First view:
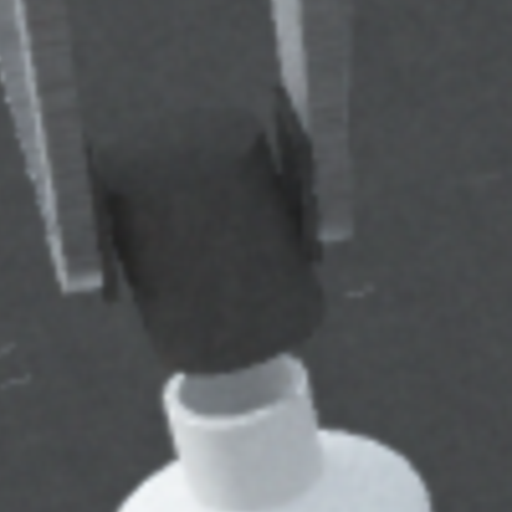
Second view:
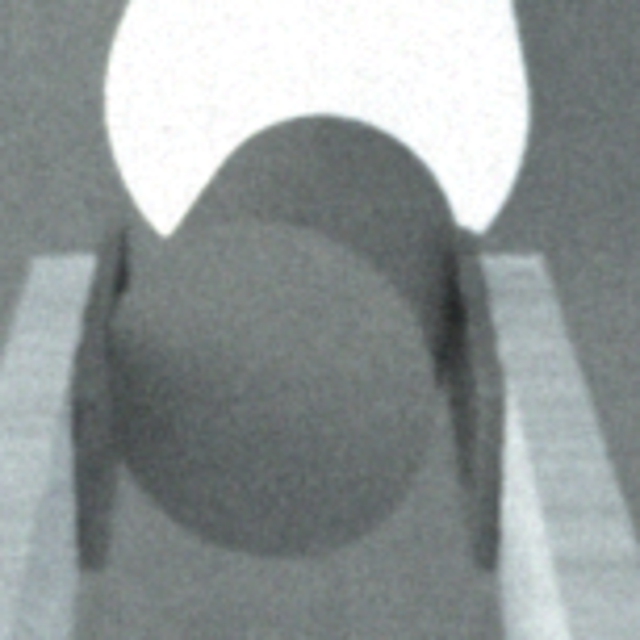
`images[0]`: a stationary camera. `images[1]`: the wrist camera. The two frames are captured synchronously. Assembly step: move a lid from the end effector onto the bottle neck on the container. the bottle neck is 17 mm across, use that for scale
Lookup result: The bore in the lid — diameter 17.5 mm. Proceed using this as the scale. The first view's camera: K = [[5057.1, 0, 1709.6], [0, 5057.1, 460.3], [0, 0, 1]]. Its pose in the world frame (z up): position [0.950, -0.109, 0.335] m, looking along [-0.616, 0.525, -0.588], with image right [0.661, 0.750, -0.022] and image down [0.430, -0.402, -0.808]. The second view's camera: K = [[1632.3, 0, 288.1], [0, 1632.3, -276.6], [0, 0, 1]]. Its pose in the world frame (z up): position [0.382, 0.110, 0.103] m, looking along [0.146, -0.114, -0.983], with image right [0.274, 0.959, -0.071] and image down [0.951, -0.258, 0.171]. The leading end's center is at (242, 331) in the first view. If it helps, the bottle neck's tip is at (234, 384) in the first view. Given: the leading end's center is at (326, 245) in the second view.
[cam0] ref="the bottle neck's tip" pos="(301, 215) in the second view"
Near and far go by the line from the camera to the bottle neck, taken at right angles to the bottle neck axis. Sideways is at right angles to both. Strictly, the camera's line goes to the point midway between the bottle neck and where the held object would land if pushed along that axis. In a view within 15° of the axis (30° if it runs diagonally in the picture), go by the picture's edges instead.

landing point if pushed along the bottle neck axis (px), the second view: (330, 206)
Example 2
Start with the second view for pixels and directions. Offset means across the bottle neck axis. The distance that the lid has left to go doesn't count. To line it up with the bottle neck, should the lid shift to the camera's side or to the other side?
the other side
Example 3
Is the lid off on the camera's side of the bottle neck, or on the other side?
the camera's side
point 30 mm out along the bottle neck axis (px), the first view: (186, 180)
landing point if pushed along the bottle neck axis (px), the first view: (252, 376)
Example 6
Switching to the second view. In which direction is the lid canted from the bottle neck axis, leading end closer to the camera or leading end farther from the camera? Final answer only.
farther
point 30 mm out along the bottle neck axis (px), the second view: (271, 434)
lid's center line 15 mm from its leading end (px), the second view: (294, 322)
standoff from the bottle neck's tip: 6.7 mm
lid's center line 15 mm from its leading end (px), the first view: (203, 226)
